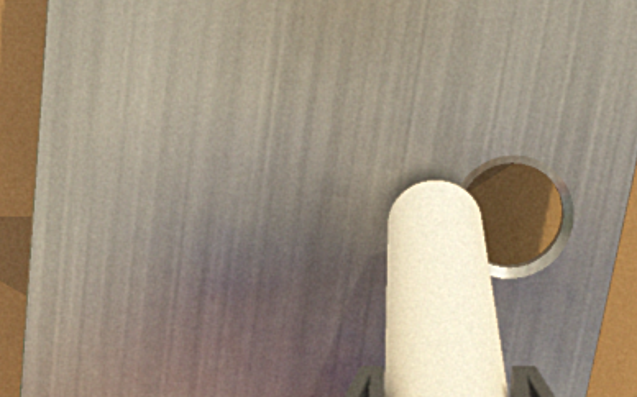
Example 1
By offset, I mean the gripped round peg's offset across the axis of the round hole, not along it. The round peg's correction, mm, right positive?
13 mm
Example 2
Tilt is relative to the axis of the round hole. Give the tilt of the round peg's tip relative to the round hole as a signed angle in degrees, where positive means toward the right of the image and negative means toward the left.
+2°
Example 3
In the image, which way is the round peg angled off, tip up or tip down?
Tip up
